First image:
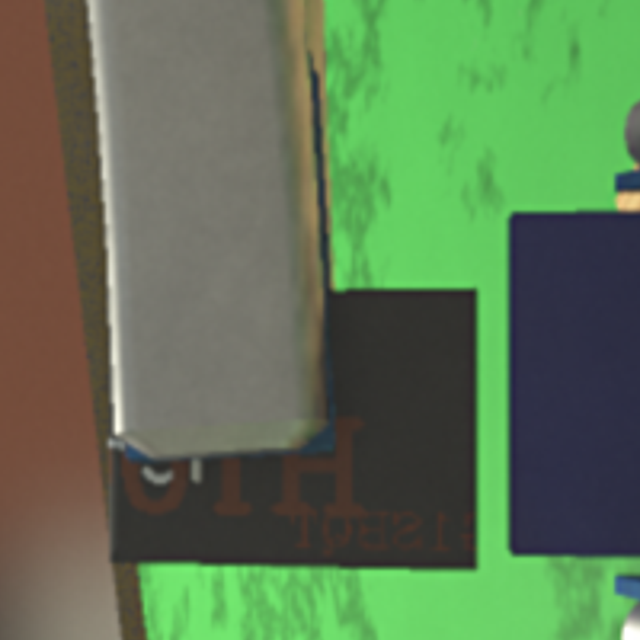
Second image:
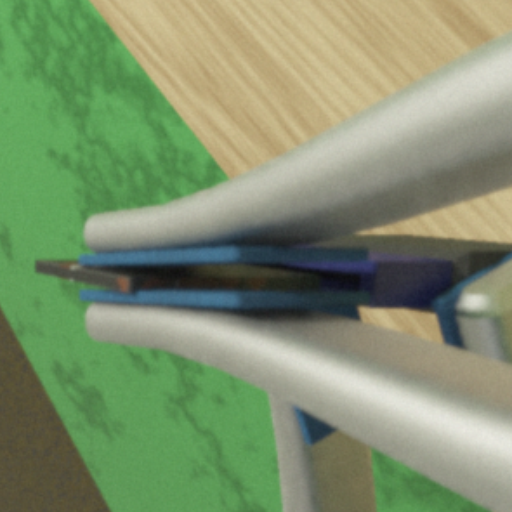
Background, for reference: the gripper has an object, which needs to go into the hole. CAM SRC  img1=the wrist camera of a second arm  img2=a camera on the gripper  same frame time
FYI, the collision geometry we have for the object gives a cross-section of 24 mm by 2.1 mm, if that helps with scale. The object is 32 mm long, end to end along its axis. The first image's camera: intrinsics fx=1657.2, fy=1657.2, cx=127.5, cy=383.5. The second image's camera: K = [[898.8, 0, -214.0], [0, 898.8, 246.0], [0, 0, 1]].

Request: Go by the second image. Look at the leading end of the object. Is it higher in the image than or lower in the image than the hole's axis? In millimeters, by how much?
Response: 0.0 mm

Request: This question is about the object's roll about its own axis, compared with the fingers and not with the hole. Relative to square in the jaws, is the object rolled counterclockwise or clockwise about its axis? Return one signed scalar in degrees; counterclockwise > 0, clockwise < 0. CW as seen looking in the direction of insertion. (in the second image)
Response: -7

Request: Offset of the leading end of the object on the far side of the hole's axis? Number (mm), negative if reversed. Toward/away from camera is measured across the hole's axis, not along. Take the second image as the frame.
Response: 3.9

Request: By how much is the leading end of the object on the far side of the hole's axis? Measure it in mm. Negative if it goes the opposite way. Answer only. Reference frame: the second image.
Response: 3.9
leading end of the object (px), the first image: (478, 429)
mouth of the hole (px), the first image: (507, 383)
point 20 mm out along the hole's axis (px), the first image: (272, 383)
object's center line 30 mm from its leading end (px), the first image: (132, 427)
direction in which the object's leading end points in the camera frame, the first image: [0.98, 0.00, -0.21]
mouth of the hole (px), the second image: (290, 273)
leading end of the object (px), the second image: (257, 273)
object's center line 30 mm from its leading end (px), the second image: (88, 275)
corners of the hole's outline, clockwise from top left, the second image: (231, 256), (361, 274), (359, 292), (230, 272)
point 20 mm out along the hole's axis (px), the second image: (178, 274)
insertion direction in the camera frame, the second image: [0.97, 0.00, 0.26]
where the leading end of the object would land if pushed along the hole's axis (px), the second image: (270, 273)
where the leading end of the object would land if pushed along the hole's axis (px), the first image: (507, 429)
